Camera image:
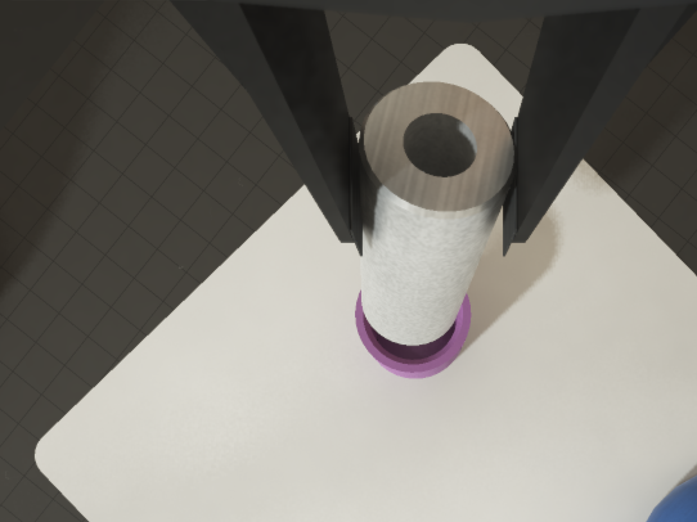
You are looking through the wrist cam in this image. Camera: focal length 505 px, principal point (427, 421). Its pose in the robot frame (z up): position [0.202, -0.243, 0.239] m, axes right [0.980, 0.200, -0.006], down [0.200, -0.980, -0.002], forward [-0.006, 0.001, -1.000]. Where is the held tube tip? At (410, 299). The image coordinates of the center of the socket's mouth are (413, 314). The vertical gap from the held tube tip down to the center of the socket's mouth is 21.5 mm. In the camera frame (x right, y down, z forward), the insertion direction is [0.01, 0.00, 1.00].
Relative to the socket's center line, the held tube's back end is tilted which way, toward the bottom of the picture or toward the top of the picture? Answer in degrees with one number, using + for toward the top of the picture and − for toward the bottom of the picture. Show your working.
Tip at (410, 299)
50 mm back along its center line: (430, 197)
If it were straight, that would be at (401, 243)
The difference has a component of 49.4 px toward the top of the picture
At about 4.52 px/mm, that's 49.4 / 4.52 = 10.9 mm
Its back end leans asin(10.9 / 50) = 13° that way, so its tip points toward the bottom of the picture
Answer: 13
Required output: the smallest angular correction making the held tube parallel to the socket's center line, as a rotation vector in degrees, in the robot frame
[14, -5, 0]
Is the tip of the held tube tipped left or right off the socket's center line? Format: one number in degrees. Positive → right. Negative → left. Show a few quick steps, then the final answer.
Tip at (410, 299)
50 mm back along its center line: (430, 197)
If it were straight, that would be at (401, 243)
The difference has a component of 28.4 px right
At about 4.52 px/mm, that's 28.4 / 4.52 = 6.3 mm
Its back end leans asin(6.3 / 50) = 7° that way, so its tip points left
Answer: -7
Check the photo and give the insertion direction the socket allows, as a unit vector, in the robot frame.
[0.00, 0.00, -1.00]
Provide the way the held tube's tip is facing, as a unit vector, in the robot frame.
[-0.08, -0.24, -0.97]
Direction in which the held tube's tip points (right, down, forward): [-0.12, 0.22, 0.97]
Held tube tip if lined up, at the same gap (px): (410, 300)
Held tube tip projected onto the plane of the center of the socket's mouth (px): (413, 313)
